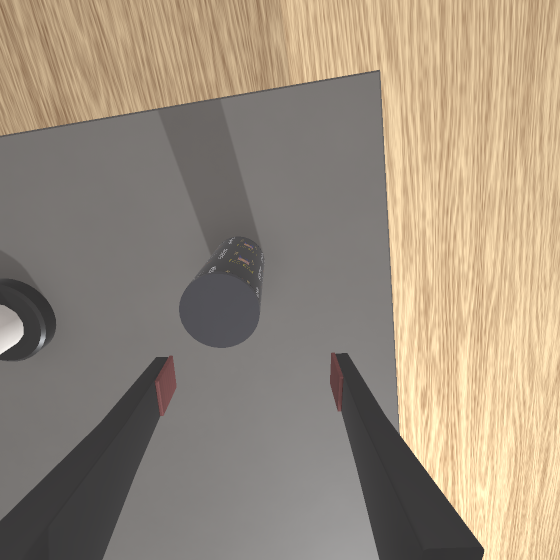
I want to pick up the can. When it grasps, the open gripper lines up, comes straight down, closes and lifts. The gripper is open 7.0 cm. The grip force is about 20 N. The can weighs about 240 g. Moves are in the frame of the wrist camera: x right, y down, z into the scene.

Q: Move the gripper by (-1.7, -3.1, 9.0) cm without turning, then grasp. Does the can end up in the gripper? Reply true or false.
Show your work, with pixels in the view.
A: Open fingertips: (192, 293) and (288, 292)
Their height above the table: 10.8 cm
Way in: a finger hits the can at (181, 295).
Answer: false
